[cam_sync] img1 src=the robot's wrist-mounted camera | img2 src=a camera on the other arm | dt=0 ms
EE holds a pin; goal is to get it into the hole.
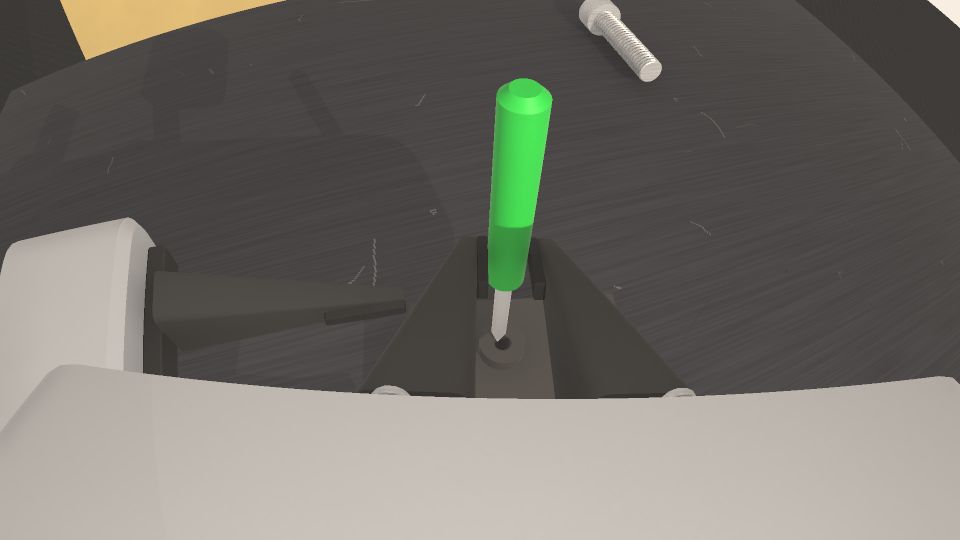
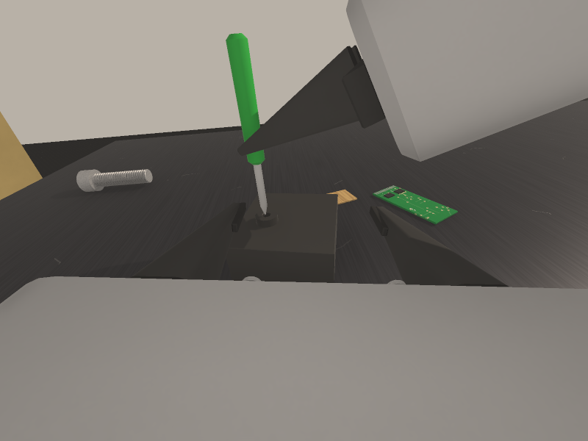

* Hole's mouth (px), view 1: [502, 341]
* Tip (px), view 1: [497, 340]
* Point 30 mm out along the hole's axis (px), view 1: [512, 291]
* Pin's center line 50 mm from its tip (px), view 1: [508, 243]
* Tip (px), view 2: [265, 214]
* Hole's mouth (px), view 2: [266, 214]
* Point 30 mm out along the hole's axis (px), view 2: [259, 171]
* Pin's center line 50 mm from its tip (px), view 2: [252, 136]
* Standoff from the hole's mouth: 1.1 mm
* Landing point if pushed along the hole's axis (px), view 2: [265, 215]
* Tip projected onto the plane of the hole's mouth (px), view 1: [497, 341]
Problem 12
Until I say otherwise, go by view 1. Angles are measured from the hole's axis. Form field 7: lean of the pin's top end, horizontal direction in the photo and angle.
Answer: Left, 2°
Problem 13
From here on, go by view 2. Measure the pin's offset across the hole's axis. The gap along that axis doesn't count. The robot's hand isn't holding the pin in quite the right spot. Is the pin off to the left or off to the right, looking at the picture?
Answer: It's off to the left.
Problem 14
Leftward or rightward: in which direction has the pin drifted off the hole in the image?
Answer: Leftward
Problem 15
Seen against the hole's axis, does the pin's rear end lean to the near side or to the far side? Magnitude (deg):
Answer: Near side, 1°
